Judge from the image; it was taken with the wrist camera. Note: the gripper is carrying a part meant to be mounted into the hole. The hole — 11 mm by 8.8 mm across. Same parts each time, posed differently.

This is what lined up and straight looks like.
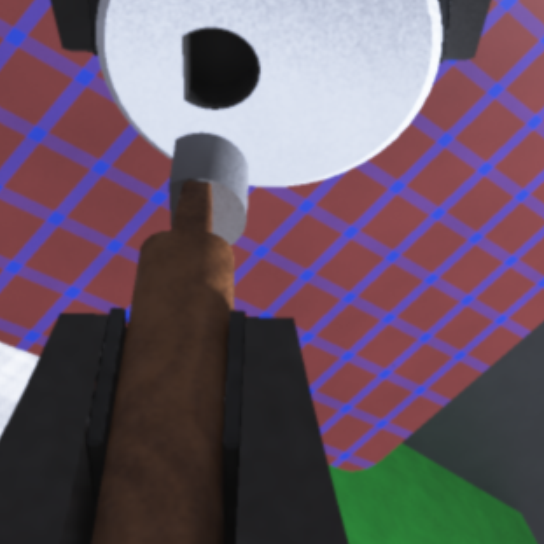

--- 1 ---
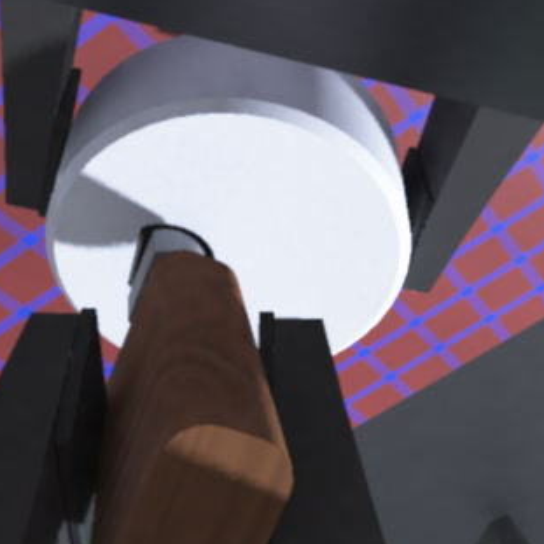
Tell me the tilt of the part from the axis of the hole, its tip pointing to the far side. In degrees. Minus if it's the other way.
24
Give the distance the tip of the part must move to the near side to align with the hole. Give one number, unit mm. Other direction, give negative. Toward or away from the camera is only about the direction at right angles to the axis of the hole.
-1.8
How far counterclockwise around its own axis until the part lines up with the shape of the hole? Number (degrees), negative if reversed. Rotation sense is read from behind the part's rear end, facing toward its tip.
8
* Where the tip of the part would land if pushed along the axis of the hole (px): (166, 251)

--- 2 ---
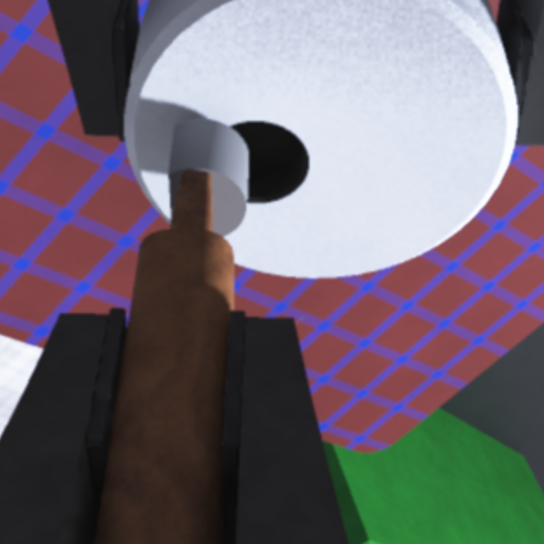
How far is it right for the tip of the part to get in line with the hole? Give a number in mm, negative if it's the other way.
6.0
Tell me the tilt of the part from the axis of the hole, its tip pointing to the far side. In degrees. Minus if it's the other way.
0
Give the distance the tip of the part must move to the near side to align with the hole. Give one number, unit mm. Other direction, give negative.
-2.0
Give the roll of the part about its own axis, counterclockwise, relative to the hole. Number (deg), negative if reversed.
0
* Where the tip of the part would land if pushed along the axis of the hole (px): (203, 146)

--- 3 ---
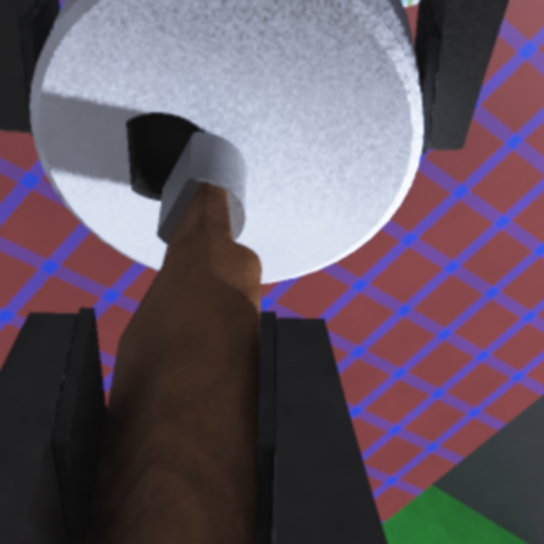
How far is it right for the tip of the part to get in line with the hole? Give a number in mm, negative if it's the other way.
-4.5
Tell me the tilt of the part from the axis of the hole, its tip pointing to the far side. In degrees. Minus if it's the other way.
-1
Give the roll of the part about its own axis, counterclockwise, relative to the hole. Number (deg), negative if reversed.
-26
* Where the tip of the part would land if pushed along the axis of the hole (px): (203, 163)

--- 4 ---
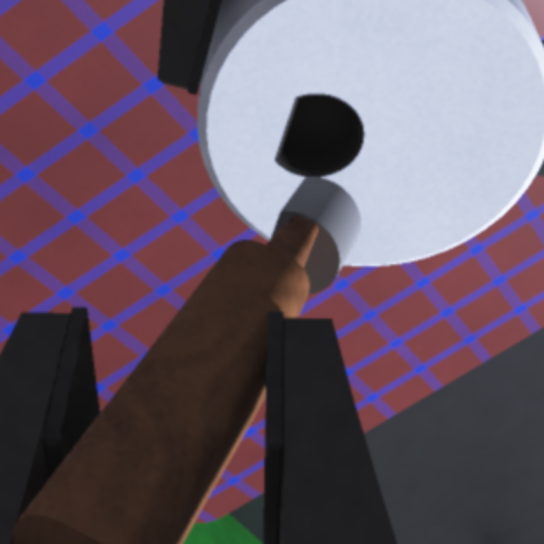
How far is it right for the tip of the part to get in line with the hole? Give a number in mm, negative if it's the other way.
0.1
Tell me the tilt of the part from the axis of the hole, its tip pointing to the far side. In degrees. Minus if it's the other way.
8
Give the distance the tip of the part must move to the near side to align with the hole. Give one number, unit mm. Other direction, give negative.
1.7
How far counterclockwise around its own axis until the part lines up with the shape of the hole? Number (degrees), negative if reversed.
0
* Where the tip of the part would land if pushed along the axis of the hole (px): (314, 148)

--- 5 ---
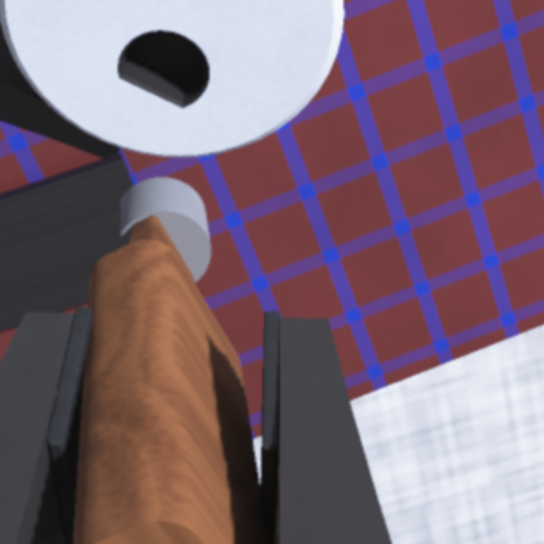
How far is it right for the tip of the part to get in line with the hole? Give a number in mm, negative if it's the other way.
-2.4
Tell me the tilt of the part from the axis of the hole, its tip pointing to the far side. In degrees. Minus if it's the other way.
12
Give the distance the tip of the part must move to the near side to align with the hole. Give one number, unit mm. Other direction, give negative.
3.7
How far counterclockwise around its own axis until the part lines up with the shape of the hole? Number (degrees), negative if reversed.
36
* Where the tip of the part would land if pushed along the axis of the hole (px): (178, 99)

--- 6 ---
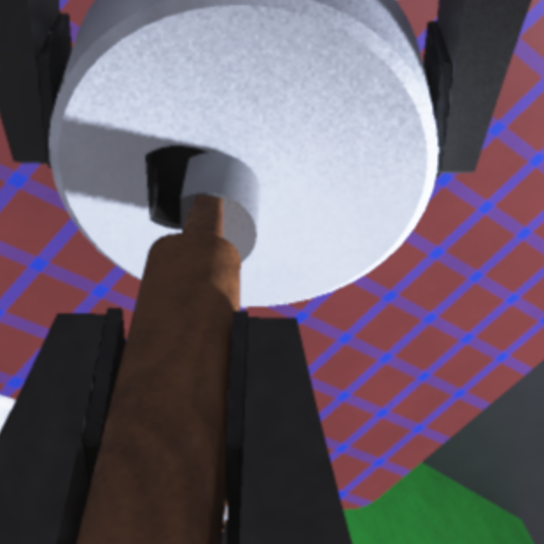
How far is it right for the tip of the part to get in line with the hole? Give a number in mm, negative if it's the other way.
-3.9
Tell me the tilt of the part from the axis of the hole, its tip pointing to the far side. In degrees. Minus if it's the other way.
5
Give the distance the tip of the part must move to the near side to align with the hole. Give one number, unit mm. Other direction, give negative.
-0.9
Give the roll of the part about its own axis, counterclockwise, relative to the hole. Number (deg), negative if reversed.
0
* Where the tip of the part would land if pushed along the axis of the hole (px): (216, 186)

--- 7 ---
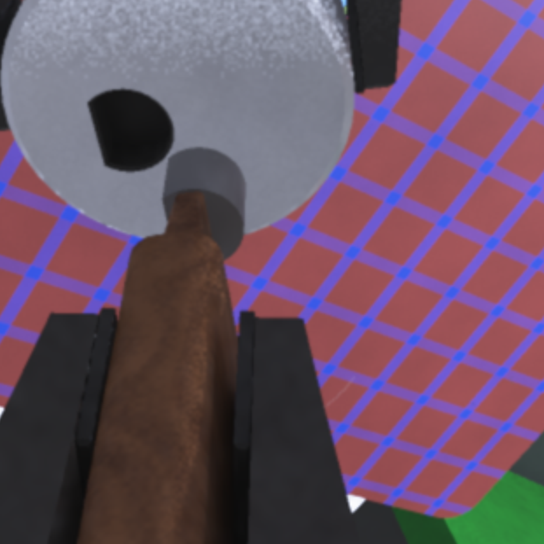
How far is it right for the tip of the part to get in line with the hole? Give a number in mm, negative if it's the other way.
-9.6
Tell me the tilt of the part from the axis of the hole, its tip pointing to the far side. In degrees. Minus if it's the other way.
1
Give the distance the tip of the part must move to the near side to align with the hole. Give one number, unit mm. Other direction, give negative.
-4.1
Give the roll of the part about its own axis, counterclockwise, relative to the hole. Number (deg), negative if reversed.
-1
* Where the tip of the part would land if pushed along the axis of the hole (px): (208, 118)
